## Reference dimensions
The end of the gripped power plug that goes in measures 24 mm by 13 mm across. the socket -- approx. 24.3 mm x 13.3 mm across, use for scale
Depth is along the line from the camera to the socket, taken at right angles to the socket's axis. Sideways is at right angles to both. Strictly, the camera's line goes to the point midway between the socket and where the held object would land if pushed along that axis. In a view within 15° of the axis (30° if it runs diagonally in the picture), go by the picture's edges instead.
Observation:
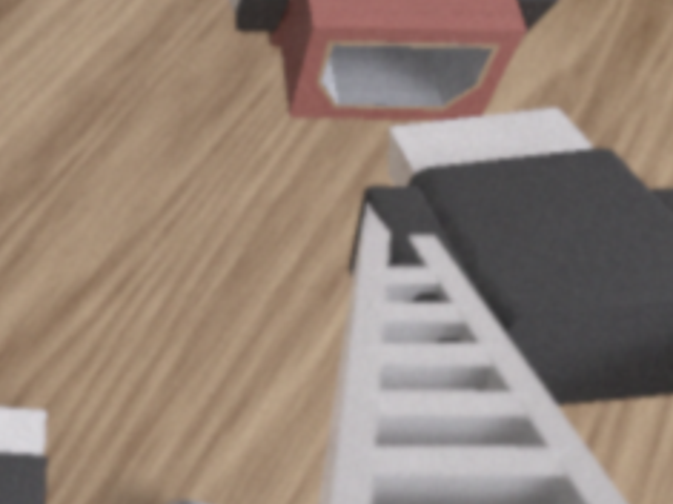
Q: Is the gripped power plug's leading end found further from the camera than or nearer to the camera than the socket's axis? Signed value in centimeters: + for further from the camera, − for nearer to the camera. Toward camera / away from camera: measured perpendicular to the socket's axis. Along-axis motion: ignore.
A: 0.44
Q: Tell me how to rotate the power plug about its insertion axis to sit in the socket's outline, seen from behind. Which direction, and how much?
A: Clockwise, 8.1 degrees
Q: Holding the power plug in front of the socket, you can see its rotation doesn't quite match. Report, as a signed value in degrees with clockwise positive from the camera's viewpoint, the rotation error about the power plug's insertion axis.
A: -8.1 degrees
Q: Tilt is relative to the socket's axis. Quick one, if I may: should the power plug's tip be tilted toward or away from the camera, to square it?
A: Toward
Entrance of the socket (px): (401, 76)
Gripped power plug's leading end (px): (468, 155)
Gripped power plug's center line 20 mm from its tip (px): (518, 228)
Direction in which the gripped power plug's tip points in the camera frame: [0.00, -0.54, 0.84]
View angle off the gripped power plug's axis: 35.6°
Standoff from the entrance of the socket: 1.48 cm
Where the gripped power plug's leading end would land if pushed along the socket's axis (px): (449, 82)
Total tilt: 21.9°
